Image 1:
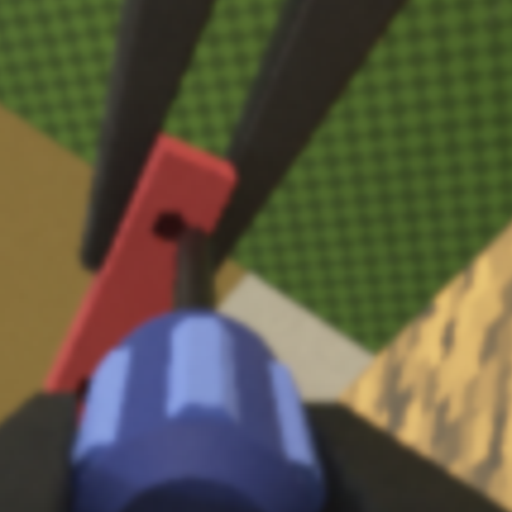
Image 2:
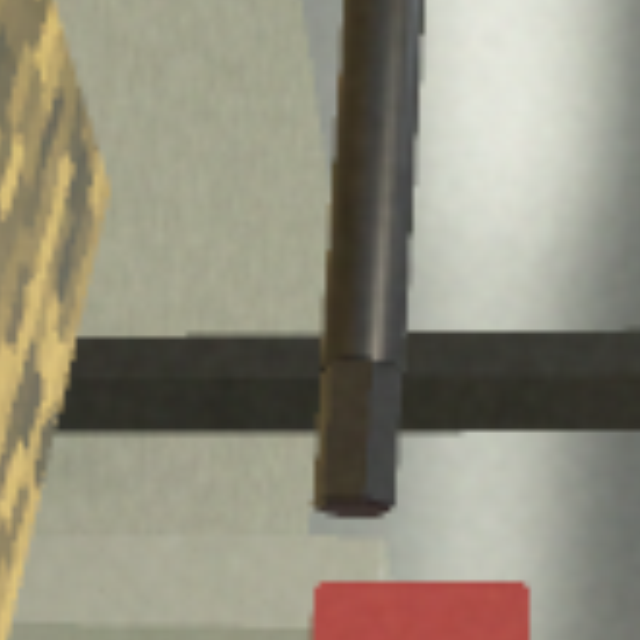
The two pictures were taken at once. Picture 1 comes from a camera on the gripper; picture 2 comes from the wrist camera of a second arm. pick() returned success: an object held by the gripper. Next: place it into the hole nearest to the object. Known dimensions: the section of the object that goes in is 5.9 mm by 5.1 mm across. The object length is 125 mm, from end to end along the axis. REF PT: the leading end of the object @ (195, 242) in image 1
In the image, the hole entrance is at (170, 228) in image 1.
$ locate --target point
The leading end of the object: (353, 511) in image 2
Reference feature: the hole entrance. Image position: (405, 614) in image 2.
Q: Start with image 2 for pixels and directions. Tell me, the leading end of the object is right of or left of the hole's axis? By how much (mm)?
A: 3.6 mm left

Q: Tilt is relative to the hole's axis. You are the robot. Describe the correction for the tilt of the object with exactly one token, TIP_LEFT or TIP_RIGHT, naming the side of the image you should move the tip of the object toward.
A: TIP_RIGHT

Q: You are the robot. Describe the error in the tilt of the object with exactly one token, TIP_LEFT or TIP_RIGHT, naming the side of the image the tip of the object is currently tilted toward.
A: TIP_LEFT

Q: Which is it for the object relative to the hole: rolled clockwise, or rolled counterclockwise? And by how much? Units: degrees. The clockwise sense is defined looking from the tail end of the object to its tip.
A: Unclear from this view: probably between 5 degrees clockwise and 27 degrees counterclockwise. A closer look or another angle would help.
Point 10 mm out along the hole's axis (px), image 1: (173, 241)
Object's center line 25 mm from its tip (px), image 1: (194, 274)
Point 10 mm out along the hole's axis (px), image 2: (404, 473)
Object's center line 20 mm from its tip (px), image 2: (369, 236)
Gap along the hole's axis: 7.1 mm
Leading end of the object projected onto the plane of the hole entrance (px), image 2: (353, 612)
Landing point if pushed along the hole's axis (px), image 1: (192, 232)
